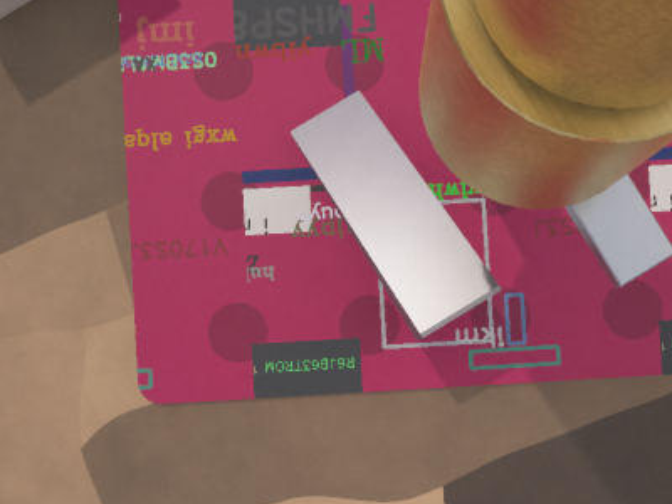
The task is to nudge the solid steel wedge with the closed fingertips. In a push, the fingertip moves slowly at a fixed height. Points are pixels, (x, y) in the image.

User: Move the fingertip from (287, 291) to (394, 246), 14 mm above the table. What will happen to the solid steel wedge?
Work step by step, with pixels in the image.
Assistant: In the image, it goes mostly right.
The center of mass is at (407, 240).
The push's line passes through the center of mass.
Pushing right, through the center of mass, slides it with almost no turn.
Answer: It slides along with almost no turn.
